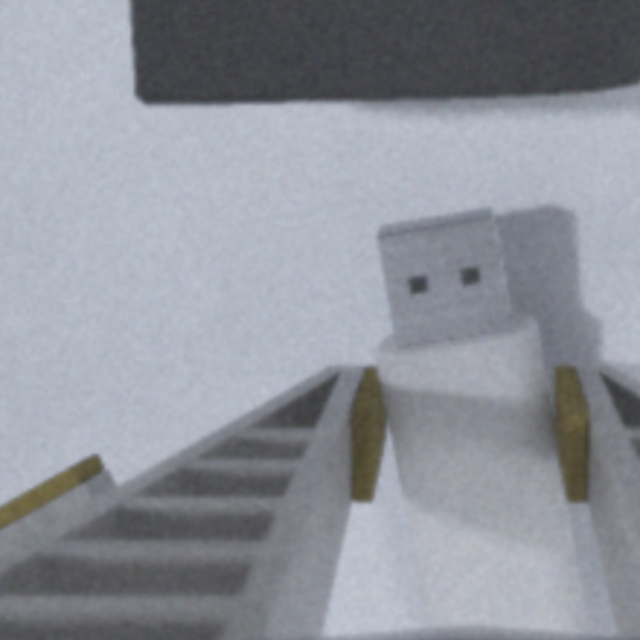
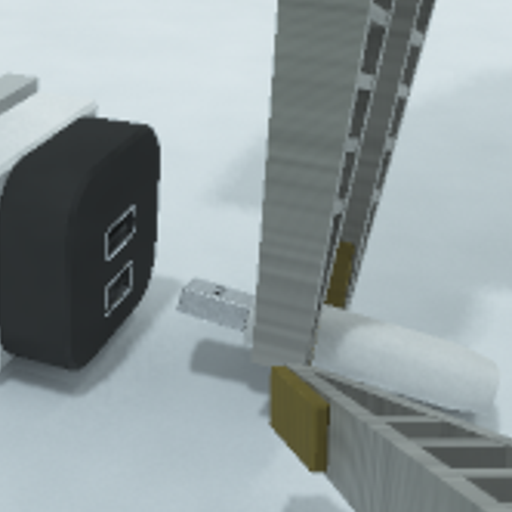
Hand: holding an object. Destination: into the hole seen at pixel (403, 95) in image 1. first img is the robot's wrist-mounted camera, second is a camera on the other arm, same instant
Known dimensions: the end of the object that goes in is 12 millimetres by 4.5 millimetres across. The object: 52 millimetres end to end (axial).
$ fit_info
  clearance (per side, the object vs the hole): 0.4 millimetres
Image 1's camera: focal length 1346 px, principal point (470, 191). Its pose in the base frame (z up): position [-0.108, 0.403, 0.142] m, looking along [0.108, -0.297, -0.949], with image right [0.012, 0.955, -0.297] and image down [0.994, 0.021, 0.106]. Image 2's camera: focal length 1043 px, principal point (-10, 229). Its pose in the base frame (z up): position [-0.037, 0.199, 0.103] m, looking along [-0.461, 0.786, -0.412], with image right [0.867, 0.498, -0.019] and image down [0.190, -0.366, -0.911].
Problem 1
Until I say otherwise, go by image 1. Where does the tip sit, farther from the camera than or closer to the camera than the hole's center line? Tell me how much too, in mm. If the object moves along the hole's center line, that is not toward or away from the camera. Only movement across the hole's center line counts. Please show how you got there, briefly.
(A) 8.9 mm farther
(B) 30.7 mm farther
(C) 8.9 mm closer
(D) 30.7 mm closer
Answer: Image 1: tip at (434, 220), hole at (403, 95)
Image 2: tip at (185, 293), hole at (120, 232)
Let g be the gap along the axis, d the offset away from image 1's camera, and s the offset to the right in image 1
s ≈ 2.6 mm
In image 1 it looks 12.7 mm out along the axis: 1.0 g - 0.03 d = 12.7
In image 2 it looks 8.5 mm across the axis (down is positive): 0.99 d - 0.11 s = 8.5
Solving: g = 13.0 mm, d = 8.9 mm
Final answer: A
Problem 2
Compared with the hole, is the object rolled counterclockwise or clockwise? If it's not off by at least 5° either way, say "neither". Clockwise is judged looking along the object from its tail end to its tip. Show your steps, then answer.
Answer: Across its tip, its midline runs from (376, 230) to (493, 210)
Matched to the hole, that would run from (379, 225) to (491, 215)
So it's rolled about 17° clockwise
Final answer: clockwise
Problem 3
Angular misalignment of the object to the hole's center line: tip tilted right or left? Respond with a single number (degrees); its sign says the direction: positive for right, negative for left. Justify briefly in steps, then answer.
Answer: Tip at (434, 220)
30 mm back along its center line: (484, 493)
If it were straight, that would be at (446, 509)
The difference has a component of 39.3 px right
At about 9.6 px/mm, that's 39.3 / 9.6 = 4.1 mm
Its tail end leans asin(4.1 / 30) = 8° that way, so its tip points left
Final answer: -8
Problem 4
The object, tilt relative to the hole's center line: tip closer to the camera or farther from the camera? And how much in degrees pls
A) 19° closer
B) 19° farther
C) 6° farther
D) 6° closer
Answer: D
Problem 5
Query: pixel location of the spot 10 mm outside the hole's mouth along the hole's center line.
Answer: (407, 201)
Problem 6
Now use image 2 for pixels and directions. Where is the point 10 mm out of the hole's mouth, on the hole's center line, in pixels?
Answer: (173, 242)
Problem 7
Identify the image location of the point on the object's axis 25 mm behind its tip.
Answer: (325, 336)
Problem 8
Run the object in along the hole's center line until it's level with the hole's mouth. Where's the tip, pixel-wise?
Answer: (118, 278)
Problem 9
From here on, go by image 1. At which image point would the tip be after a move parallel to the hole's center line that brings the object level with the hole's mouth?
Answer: (429, 91)
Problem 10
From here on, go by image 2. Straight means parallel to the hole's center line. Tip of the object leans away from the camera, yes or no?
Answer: No
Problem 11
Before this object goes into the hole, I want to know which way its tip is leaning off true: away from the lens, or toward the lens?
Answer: Toward the lens
